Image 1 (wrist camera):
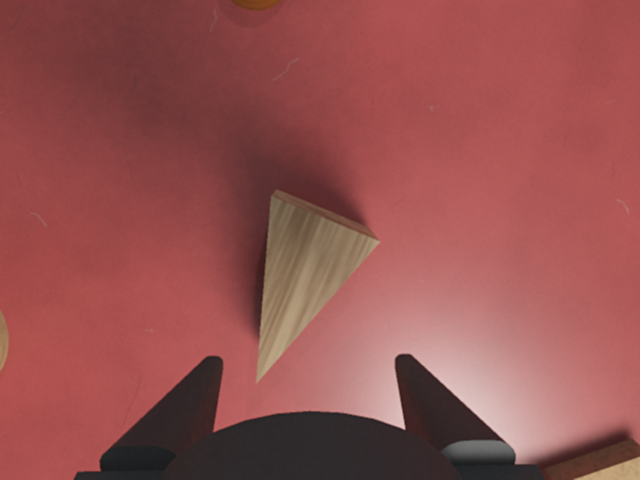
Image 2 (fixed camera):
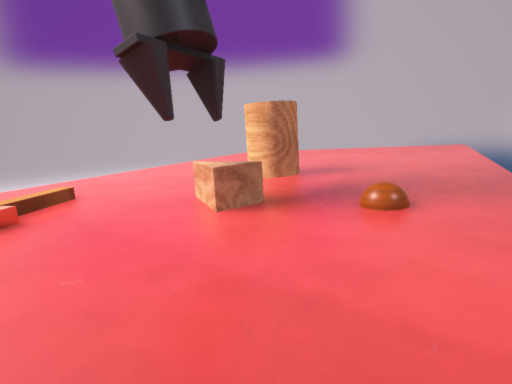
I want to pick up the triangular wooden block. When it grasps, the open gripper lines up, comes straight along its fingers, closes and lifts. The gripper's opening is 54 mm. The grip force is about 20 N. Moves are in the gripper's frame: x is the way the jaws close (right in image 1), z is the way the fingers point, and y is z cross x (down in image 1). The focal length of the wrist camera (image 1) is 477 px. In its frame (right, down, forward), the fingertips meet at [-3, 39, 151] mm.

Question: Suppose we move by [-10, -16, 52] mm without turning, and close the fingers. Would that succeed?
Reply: No
